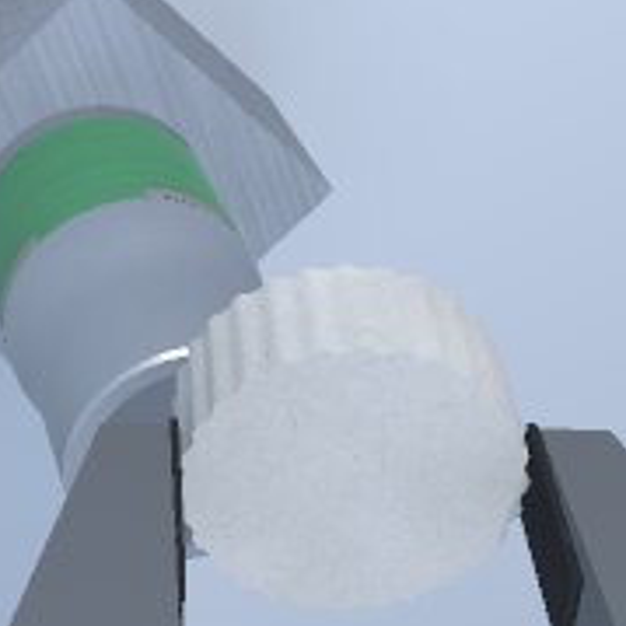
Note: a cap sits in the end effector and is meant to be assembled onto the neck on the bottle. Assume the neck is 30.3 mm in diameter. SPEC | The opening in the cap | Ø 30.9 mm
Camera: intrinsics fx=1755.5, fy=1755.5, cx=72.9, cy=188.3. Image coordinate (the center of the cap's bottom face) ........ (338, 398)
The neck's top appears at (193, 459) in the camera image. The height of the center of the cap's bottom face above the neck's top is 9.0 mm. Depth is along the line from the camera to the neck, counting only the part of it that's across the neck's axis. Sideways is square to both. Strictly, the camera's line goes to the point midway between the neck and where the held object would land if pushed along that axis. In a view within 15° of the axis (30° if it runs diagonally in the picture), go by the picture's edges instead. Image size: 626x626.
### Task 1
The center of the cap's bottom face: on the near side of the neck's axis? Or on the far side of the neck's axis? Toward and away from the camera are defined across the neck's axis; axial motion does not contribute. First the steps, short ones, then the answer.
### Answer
Leading end at (338, 398), neck at (193, 459)
Gap along the axis ≈ 9.0 mm
Pushed straight on, it lands at (312, 352)
Its miss has a component of 44.9 px to the near side
Scale that way ≈ 6.93 px/mm
Offset = 44.9 / 6.93 = 6.5 mm
Final answer: Near side

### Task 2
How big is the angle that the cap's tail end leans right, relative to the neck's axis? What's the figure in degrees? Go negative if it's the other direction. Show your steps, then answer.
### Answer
Leading end at (338, 398)
10 mm back along its center line: (348, 461)
If it were straight, that would be at (369, 454)
The difference has a component of 21.8 px left
At about 9.74 px/mm, that's 21.8 / 9.74 = 2.2 mm
Its tail end leans asin(2.2 / 10) = 13° that way, so its leading end points right
Final answer: -13

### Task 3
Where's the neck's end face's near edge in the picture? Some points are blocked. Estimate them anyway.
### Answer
(146, 368)

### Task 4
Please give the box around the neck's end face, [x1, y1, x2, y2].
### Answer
[69, 352, 315, 559]

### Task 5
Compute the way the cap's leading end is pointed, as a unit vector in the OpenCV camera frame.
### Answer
[0.02, -0.54, 0.84]

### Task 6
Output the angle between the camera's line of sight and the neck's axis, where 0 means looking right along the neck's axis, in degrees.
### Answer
40
